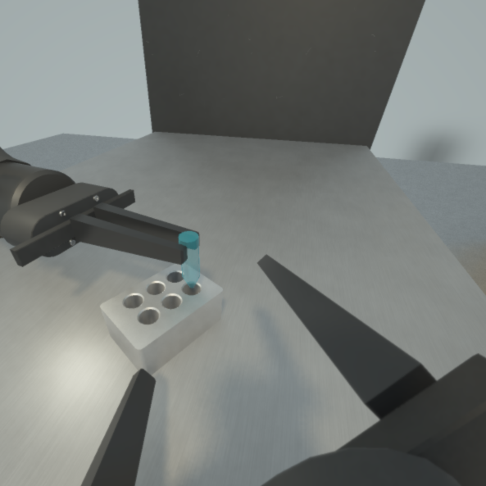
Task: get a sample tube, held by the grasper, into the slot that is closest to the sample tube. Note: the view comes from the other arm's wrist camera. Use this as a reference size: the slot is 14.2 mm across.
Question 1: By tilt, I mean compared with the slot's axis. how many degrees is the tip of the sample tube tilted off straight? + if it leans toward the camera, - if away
-2°
